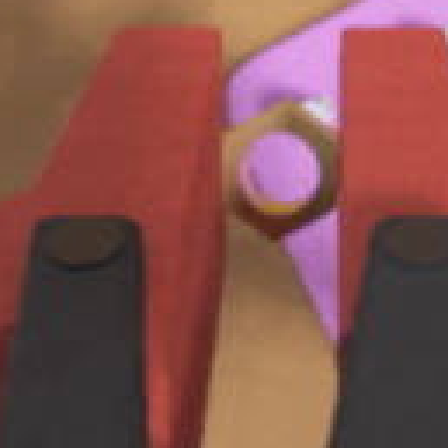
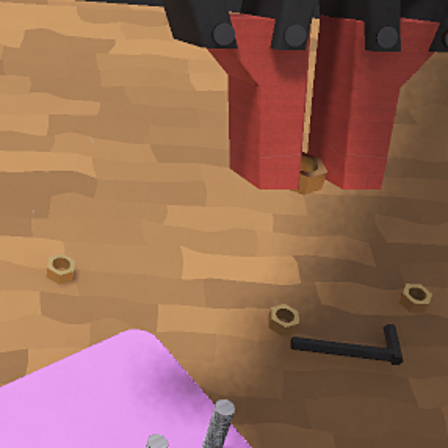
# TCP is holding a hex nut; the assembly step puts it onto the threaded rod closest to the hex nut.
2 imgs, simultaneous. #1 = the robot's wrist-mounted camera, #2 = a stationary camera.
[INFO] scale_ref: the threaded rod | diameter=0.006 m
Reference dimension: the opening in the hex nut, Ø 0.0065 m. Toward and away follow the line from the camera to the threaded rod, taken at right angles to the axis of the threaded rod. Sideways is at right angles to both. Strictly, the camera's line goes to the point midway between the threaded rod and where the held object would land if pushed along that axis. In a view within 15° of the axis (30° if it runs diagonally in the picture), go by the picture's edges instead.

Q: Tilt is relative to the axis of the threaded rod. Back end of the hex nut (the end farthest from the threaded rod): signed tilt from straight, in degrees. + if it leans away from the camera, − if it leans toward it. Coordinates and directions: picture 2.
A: 7°
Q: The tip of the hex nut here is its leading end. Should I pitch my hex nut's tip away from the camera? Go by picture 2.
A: Yes.
